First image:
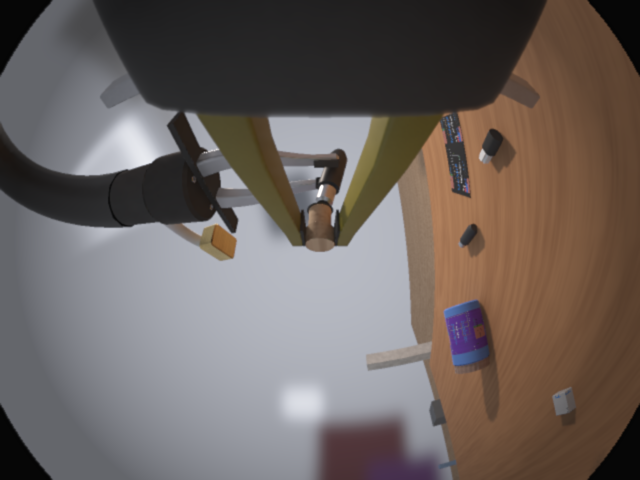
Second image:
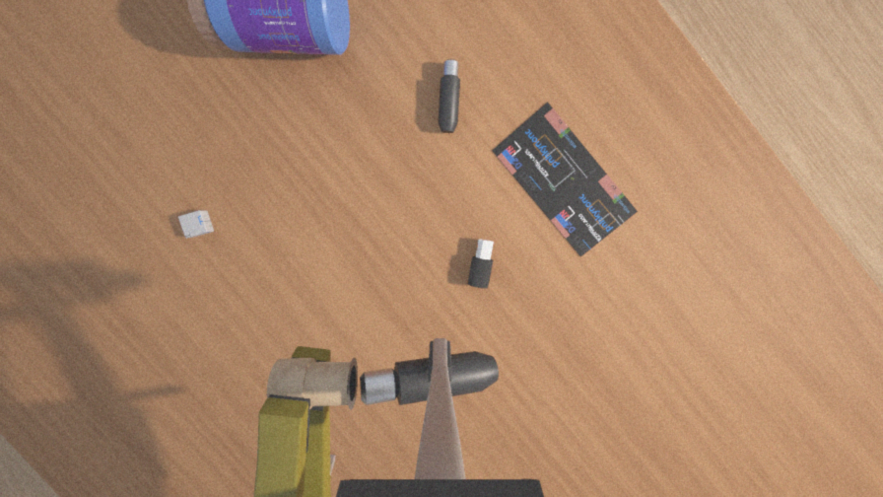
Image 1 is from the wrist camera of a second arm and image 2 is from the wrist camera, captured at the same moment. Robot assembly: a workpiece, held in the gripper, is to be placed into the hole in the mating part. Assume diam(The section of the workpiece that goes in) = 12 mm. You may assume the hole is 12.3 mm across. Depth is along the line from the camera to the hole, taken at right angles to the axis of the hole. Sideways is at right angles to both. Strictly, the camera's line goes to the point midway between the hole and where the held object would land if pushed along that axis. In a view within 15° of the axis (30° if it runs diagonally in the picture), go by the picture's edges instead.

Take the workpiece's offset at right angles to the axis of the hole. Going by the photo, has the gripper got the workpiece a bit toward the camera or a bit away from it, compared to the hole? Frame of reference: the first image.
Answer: A bit toward the camera, 5 mm.
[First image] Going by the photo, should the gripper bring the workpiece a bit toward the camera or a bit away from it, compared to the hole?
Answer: A bit away from the camera, 5 mm.
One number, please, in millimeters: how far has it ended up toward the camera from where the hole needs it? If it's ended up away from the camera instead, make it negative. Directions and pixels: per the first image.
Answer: +5 mm
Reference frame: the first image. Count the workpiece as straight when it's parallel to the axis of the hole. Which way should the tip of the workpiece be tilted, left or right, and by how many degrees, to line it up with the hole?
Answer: Right, 14 degrees
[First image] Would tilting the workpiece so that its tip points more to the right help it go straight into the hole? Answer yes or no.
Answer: yes
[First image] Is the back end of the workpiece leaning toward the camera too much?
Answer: Yes
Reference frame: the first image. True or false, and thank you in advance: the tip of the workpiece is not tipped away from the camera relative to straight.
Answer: False
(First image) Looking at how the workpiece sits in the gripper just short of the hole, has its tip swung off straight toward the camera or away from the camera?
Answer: Its tip has swung 2° away from the camera.
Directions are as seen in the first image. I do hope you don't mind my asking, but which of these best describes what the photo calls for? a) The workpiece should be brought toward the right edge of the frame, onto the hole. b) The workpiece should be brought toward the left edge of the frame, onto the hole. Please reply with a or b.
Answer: b
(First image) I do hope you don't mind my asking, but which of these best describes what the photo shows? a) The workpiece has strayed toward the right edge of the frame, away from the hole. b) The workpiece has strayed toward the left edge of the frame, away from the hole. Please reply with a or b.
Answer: a
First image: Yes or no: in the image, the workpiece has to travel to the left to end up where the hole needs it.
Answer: Yes
